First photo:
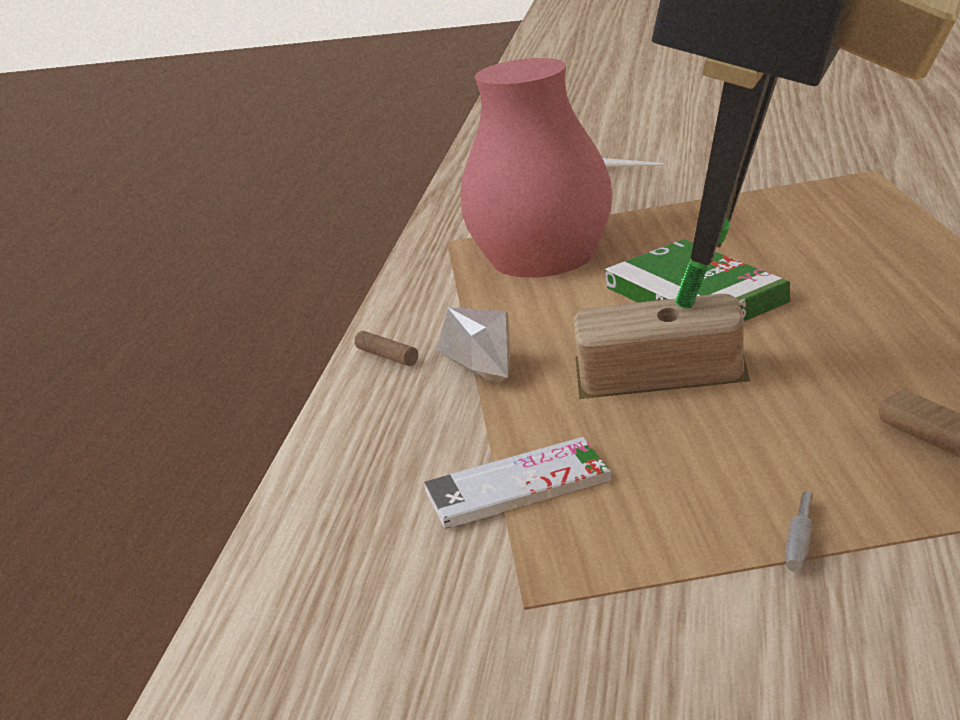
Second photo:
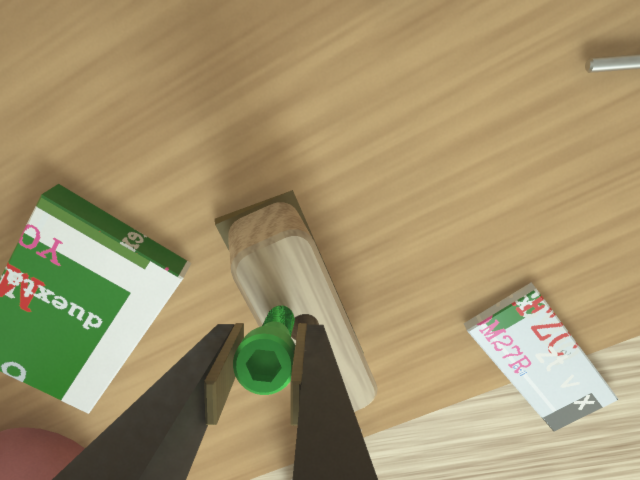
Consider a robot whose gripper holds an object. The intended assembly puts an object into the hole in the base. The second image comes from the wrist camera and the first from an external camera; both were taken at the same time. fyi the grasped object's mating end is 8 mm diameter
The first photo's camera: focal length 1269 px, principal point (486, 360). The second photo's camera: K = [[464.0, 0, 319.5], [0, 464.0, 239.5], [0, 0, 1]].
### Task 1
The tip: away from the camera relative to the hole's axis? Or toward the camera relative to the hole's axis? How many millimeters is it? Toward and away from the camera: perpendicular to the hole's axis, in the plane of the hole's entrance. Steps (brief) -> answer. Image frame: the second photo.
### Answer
The second photo: tip at (280, 318), hole at (303, 327)
The first photo: tip at (683, 303), hole at (668, 314)
Let g be the gap along the axis, d the offset away from the second photo's camera, and s the offset to the right in the second photo
s ≈ -5.5 mm
In the second photo it looks -4.6 mm out along the axis: 0.54 g + 0.84 d + 0.03 s = -4.6
In the first photo it looks 4.3 mm out along the axis: 0.77 g + 0.04 d - 0.64 s = 4.3
Solving: g = 1.3 mm, d = -6.1 mm
Final answer: Toward, 6.1 mm
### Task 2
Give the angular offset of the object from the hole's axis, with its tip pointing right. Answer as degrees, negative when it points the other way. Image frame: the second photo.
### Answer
7
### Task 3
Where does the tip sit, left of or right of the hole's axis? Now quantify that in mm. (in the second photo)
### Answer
Left, 5.5 mm
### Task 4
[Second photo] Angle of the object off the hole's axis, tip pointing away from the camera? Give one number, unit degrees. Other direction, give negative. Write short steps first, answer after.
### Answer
Tip at (280, 318)
30 mm back along its center line: (269, 349)
If it were straight, that would be at (298, 385)
The difference has a component of 37.6 px toward the camera
At about 3.72 px/mm, that's 37.6 / 3.72 = 10.1 mm
Its back end leans asin(10.1 / 30) = 20° that way, so its tip points away from the camera
Final answer: 20
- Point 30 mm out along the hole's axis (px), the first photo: (664, 256)
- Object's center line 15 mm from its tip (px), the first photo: (695, 273)
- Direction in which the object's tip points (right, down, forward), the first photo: [-0.22, 0.78, 0.59]
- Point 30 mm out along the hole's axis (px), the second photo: (326, 394)
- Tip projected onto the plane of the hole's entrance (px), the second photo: (280, 315)
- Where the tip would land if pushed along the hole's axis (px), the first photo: (683, 306)
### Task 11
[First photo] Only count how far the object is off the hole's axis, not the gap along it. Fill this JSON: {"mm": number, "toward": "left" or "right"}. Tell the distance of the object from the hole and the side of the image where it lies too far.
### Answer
{"mm": 6.5, "toward": "right"}
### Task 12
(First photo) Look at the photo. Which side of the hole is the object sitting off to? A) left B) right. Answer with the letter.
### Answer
B
